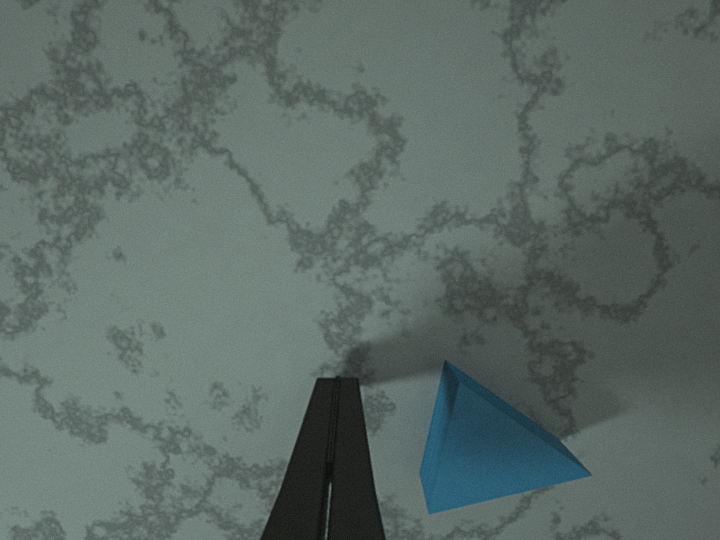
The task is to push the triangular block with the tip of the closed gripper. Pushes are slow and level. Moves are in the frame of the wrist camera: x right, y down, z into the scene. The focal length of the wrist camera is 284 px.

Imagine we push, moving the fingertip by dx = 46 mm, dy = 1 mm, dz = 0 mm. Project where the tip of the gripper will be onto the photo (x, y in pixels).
(460, 390)

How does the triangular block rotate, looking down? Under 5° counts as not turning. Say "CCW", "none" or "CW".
CW
